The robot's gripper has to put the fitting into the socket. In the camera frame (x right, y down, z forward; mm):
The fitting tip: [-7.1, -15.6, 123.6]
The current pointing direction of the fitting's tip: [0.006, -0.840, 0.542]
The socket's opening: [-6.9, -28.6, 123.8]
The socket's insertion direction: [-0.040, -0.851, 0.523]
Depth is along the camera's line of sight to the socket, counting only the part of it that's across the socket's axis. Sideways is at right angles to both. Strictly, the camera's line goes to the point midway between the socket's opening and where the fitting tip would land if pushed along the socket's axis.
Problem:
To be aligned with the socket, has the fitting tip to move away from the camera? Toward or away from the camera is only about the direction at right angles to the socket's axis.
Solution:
No
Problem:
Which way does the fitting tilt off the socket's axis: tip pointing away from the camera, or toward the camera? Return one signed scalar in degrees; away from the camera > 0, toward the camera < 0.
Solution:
+1
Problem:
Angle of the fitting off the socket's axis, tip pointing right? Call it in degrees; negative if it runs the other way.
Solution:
+3
